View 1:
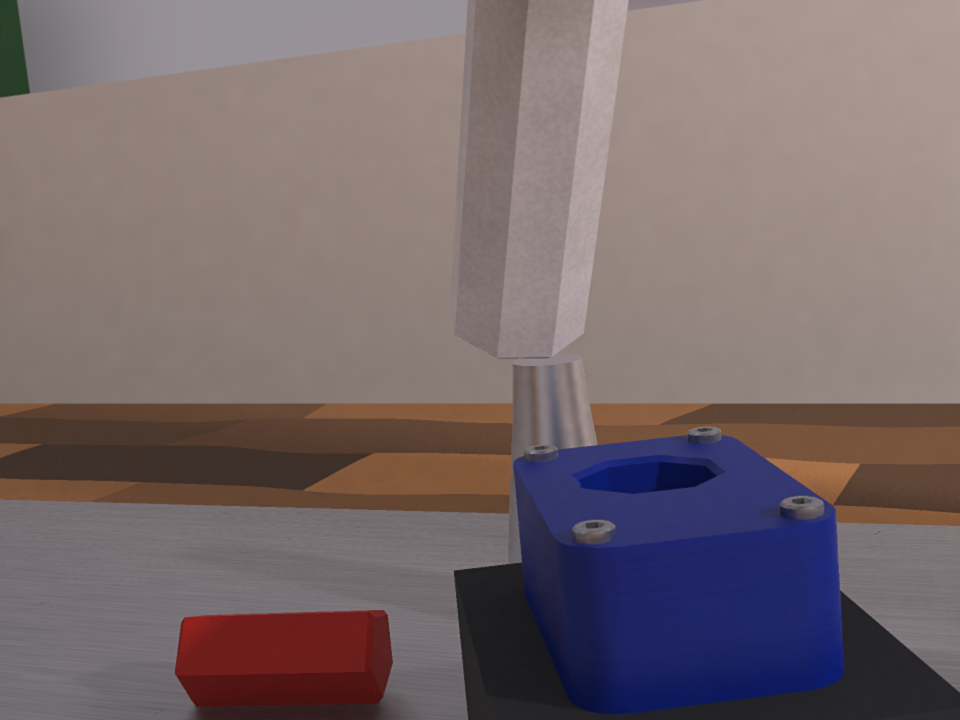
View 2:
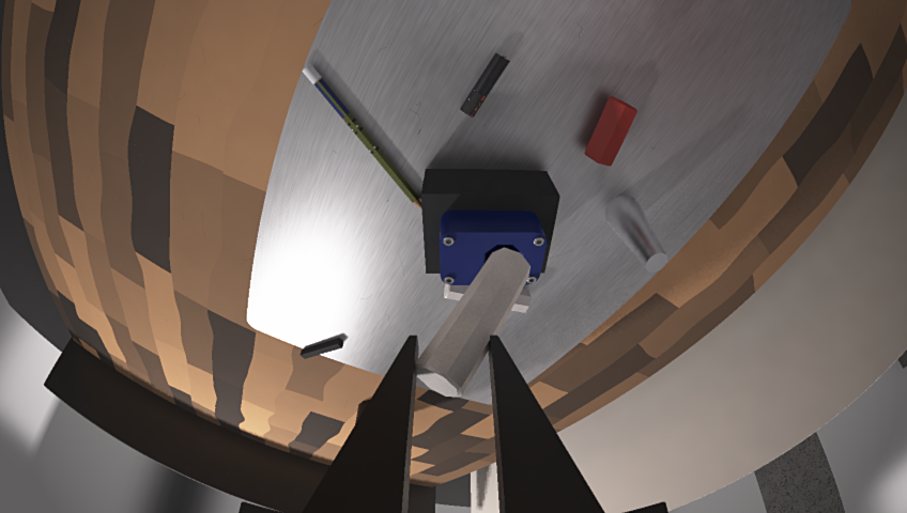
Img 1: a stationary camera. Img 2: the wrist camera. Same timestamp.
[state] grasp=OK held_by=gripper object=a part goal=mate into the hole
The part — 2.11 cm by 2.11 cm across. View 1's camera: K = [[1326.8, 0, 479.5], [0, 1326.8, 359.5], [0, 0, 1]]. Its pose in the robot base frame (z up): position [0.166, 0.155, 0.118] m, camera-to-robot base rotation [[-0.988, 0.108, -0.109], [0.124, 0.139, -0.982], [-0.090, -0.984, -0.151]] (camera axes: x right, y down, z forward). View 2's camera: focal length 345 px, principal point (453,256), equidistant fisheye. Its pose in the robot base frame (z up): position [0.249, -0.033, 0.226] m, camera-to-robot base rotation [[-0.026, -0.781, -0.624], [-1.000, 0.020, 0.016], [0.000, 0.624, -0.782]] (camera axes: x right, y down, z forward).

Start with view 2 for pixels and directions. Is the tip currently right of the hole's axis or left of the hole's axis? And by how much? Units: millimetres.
4.0 mm right
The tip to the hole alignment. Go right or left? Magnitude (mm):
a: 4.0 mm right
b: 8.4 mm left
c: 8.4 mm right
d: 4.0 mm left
d
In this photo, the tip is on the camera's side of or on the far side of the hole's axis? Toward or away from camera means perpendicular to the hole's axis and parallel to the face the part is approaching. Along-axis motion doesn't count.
camera's side
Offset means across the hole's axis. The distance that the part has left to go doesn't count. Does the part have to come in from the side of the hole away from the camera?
No
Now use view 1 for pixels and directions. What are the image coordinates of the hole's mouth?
(647,473)
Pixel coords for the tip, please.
(515,324)
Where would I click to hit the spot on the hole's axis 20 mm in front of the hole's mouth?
(638,357)
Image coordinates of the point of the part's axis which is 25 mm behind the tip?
(528,192)
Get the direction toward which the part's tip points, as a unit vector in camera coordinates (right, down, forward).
[-0.06, 0.79, 0.60]
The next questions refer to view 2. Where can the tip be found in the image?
(511,263)
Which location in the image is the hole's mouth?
(503,260)
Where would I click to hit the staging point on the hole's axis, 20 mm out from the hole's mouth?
(507,282)
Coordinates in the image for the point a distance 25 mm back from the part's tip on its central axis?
(491,297)
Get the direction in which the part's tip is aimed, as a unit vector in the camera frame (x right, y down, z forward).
[0.49, -0.61, 0.62]
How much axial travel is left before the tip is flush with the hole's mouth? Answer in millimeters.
27.8 mm
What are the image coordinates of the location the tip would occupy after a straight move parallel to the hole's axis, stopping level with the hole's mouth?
(505,233)
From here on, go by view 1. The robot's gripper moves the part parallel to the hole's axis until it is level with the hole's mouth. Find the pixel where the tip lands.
(529,487)
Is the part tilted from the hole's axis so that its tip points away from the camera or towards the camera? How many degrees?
28.3 deg away
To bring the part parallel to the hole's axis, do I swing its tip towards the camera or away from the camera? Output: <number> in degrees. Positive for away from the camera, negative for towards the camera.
-28.3
